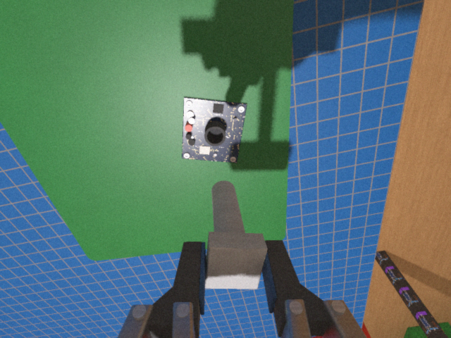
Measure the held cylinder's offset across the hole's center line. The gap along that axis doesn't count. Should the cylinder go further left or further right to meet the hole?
left

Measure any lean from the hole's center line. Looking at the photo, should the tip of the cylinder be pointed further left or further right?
It should be pointed further right.

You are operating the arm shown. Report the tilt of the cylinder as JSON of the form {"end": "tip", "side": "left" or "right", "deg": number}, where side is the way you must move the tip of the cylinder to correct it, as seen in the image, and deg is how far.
{"end": "tip", "side": "right", "deg": 2}

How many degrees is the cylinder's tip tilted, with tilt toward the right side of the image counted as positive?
-2°

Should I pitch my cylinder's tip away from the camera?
No.

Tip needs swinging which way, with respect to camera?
Toward the camera.

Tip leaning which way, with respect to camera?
Away from the camera.
